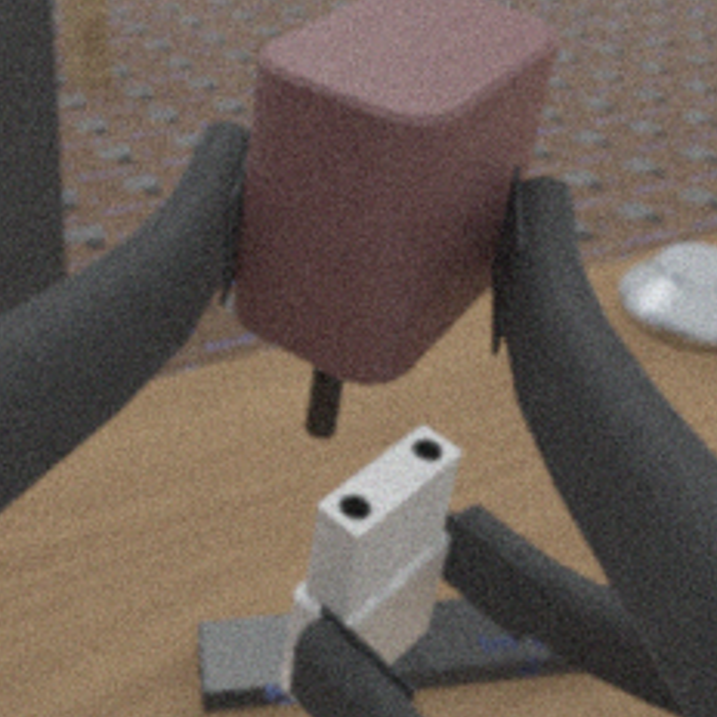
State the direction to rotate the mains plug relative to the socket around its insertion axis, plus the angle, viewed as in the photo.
clockwise, 9°
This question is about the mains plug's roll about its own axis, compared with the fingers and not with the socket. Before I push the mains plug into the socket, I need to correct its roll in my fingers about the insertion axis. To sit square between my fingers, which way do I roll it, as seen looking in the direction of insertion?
Counterclockwise
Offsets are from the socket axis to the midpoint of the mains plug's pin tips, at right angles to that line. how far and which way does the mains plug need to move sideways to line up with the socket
8 mm right
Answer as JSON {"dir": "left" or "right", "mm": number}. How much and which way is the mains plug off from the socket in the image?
{"dir": "left", "mm": 8}
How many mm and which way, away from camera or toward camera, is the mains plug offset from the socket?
15 mm toward the camera.
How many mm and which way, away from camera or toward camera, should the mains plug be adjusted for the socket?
15 mm away from the camera.
